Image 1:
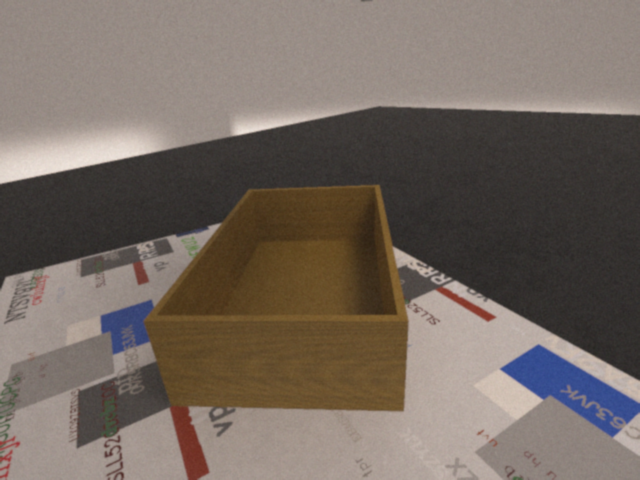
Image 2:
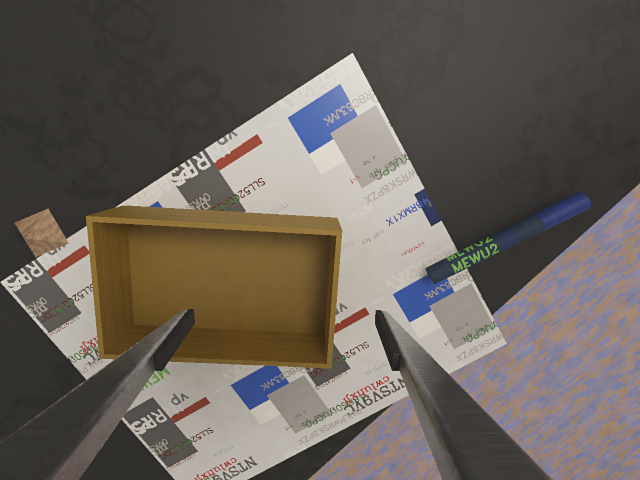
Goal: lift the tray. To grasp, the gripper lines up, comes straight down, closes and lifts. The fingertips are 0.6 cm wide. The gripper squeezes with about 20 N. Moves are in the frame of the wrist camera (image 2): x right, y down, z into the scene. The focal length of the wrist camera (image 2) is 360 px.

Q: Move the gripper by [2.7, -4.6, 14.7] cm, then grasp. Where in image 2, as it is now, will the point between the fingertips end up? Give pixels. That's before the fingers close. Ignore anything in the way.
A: [335, 220]

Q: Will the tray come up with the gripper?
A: No

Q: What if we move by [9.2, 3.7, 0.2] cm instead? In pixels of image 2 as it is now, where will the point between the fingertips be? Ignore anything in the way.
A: [511, 406]

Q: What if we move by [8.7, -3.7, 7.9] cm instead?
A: [438, 229]
